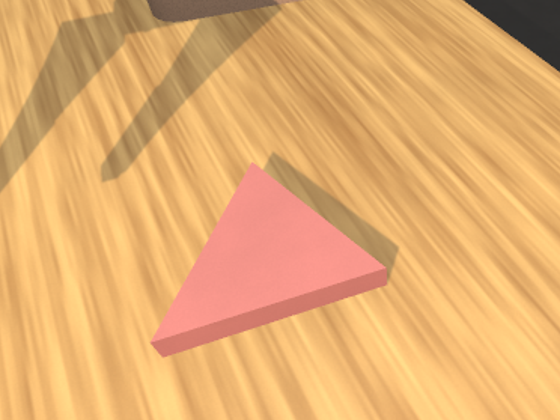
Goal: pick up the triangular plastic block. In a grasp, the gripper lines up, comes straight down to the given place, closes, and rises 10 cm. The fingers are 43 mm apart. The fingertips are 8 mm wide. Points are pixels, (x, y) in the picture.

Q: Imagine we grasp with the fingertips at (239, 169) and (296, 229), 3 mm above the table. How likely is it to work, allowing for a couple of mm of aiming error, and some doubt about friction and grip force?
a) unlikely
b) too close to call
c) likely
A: a
